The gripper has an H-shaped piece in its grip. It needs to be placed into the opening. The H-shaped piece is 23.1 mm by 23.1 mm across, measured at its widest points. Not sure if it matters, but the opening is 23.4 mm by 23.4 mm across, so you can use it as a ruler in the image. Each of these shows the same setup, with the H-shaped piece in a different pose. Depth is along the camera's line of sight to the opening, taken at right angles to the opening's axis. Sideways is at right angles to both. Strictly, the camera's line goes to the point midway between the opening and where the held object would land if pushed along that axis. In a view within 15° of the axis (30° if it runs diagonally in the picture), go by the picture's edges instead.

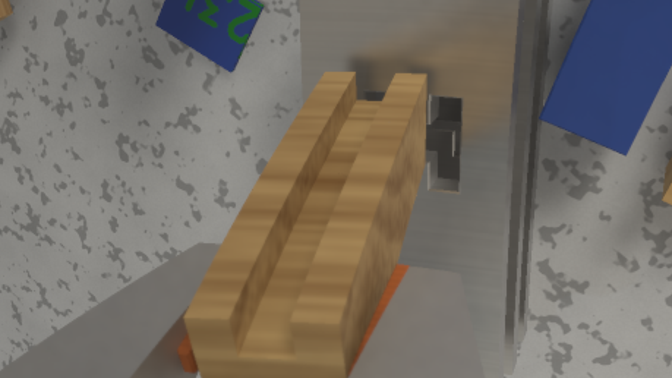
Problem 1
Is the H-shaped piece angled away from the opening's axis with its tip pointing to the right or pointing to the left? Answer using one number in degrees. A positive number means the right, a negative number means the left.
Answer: -8.1

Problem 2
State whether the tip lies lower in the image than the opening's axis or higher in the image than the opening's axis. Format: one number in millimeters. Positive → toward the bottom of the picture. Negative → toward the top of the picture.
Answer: -7.6

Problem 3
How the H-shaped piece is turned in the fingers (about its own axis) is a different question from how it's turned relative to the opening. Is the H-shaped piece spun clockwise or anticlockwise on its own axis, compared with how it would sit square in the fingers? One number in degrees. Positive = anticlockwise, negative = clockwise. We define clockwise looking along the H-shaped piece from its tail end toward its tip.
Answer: -0.4

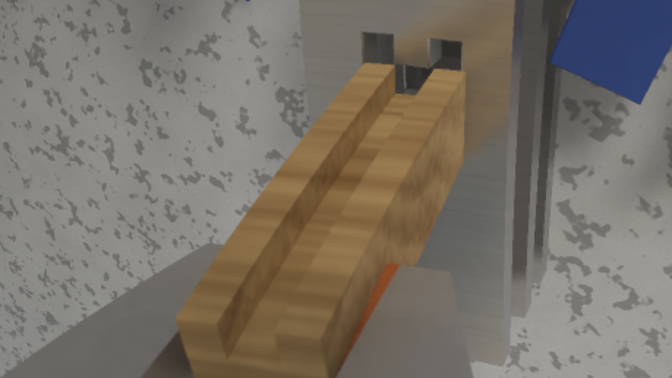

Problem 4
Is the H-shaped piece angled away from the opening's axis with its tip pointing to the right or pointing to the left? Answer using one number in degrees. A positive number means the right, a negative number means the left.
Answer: -5.8

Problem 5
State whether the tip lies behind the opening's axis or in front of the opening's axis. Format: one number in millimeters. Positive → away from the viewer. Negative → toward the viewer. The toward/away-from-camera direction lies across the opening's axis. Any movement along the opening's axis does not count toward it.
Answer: +3.5

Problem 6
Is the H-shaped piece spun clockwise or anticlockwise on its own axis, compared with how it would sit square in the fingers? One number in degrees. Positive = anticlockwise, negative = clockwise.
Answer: 0.0

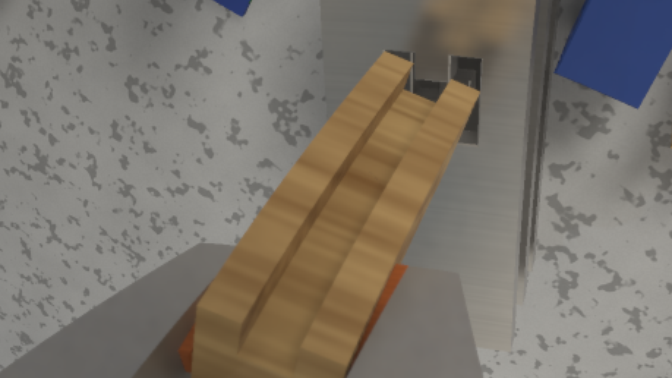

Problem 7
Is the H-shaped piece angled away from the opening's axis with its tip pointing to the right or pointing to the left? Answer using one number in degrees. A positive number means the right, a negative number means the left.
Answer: 0.0

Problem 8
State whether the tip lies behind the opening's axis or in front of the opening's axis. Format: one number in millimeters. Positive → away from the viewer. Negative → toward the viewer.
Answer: -2.7

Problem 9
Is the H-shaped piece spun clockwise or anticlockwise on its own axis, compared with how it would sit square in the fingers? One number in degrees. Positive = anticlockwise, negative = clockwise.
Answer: -19.5

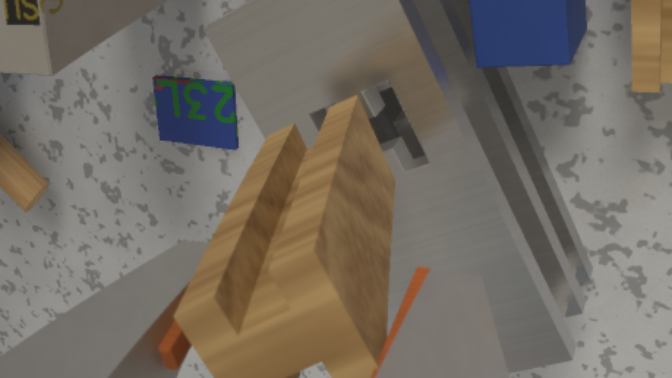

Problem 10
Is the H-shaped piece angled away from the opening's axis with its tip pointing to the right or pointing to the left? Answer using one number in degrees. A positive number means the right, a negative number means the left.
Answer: -7.7

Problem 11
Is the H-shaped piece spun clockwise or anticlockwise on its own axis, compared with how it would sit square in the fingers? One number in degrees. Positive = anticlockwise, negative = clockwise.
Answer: +24.5

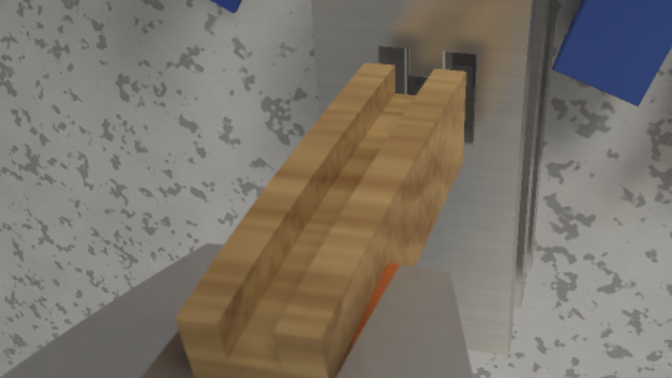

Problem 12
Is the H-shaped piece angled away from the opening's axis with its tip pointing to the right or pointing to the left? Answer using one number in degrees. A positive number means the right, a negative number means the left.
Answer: 0.0

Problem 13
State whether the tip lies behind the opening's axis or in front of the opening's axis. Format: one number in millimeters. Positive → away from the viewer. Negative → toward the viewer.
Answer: 0.0

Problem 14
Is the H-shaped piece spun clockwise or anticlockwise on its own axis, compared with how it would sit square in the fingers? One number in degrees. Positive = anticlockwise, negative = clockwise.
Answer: 0.0

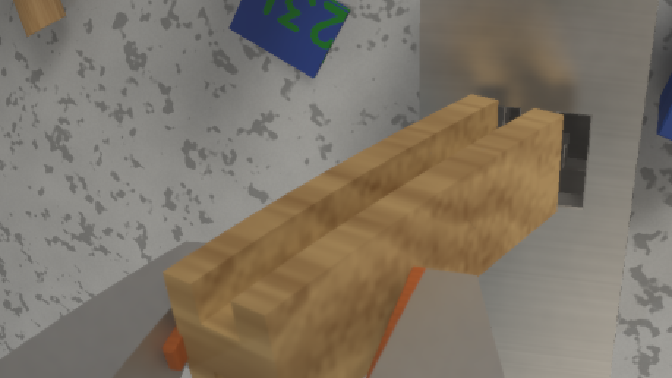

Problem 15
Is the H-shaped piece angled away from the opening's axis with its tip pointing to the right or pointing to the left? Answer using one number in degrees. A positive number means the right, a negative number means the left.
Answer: +19.3

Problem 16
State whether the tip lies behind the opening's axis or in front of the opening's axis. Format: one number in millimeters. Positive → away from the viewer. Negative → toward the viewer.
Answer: -2.7

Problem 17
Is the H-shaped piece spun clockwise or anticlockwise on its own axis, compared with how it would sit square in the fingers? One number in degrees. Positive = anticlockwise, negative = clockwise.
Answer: +2.7

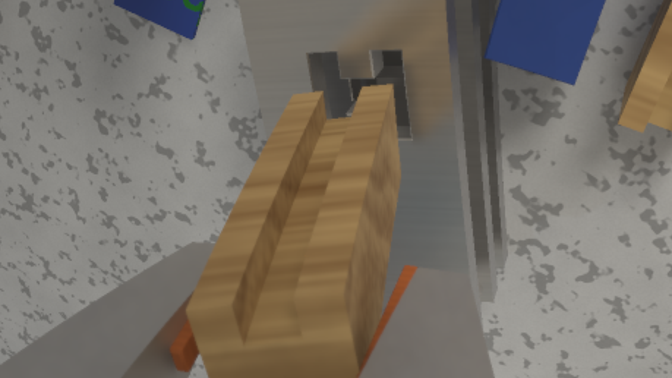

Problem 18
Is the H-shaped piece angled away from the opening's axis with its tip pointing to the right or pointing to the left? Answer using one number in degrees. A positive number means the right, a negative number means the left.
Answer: -6.8

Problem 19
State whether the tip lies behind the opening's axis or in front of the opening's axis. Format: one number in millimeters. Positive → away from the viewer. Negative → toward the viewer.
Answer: +3.7

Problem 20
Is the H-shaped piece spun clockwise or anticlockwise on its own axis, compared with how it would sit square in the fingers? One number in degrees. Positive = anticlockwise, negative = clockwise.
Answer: +5.6

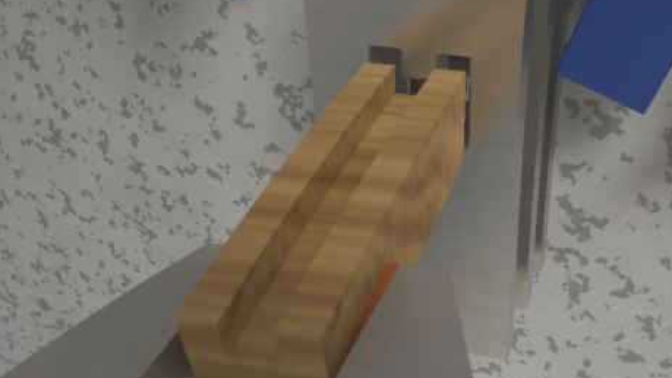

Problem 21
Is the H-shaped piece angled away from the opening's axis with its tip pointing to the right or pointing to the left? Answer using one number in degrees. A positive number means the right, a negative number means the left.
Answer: -2.7

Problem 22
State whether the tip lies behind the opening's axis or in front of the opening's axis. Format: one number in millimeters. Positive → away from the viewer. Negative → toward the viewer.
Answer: +2.2

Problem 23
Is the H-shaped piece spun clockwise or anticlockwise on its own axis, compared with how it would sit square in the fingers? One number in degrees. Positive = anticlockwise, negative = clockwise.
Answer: 0.0
